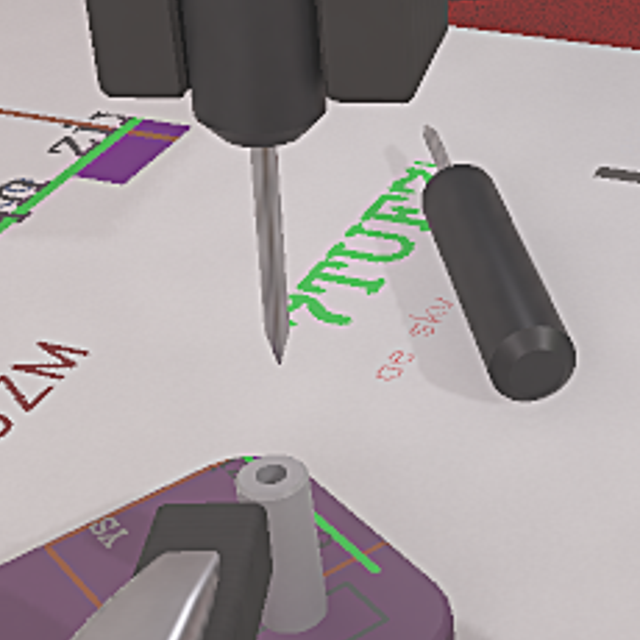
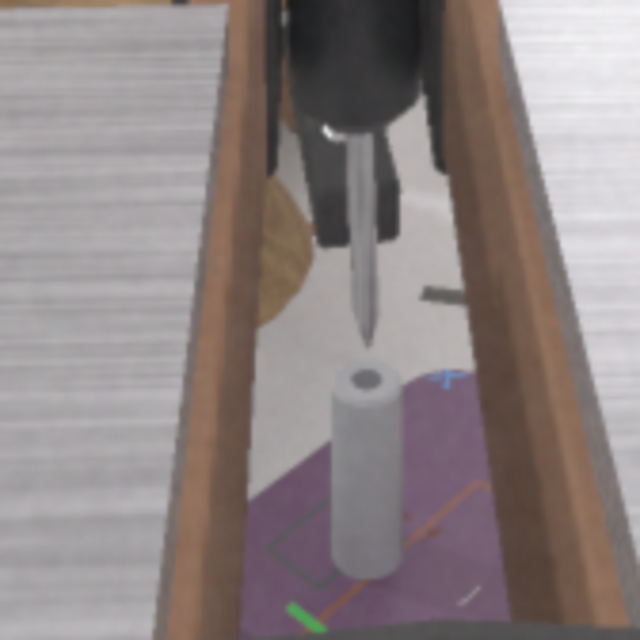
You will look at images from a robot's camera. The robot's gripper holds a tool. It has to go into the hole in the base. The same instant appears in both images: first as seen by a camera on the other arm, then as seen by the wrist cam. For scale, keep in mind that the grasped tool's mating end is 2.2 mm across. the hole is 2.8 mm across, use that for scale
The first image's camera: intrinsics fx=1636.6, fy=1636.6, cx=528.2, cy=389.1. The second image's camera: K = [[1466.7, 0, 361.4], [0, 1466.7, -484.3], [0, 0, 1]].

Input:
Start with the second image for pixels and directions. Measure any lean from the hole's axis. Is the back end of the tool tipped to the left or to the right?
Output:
left
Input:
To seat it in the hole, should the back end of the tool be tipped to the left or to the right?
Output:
right
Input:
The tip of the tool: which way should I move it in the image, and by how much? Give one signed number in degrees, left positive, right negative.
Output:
2°
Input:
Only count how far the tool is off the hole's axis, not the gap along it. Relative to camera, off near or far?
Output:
Near
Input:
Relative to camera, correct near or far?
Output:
Far
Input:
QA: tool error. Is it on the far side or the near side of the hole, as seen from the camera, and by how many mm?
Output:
Near side, 7 mm
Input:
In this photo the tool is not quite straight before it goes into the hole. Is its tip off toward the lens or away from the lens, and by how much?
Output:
Away from the lens, 5°
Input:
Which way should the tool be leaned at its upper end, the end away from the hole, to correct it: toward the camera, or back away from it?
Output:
Back away from it
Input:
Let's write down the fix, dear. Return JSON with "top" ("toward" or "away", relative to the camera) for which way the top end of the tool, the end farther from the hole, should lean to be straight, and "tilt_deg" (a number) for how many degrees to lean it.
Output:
{"top": "away", "tilt_deg": 5}
